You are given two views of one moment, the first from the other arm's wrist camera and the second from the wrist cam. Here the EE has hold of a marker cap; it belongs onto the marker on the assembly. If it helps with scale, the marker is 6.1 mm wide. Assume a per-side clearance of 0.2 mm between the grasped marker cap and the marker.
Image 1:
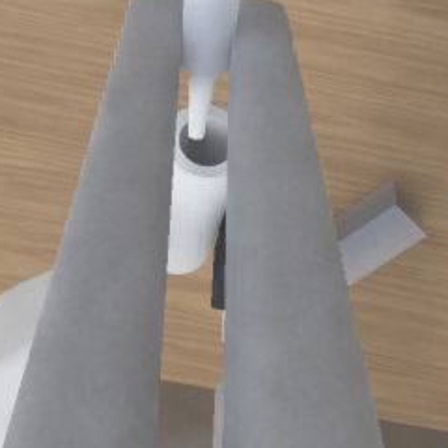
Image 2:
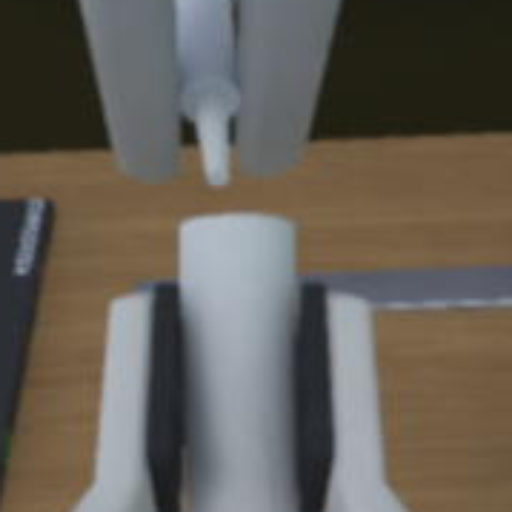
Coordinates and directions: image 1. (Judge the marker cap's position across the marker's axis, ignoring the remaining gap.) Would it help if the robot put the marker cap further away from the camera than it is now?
No

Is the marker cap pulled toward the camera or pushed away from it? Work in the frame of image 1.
pushed

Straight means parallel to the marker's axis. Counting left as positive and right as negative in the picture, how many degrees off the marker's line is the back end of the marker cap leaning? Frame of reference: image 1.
4°

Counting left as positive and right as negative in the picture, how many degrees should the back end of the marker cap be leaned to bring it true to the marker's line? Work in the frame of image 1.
-4°

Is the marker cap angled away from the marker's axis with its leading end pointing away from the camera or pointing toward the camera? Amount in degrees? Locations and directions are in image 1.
Toward, 31°

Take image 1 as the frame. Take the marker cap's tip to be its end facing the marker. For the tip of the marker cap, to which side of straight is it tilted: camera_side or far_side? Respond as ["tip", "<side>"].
["tip", "camera_side"]

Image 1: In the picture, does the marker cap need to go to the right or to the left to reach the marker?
It needs to go to the left.

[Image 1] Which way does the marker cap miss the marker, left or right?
right
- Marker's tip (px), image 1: (196, 134)
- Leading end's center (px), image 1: (206, 140)
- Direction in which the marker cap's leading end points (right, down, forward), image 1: [0.10, -0.43, -0.90]
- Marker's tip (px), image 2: (218, 178)
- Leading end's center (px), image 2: (237, 224)
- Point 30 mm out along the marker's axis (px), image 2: (254, 501)
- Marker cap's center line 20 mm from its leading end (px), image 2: (241, 457)
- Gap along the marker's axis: 2.6 mm
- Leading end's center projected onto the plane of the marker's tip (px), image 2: (234, 201)
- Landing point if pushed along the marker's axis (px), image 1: (208, 121)
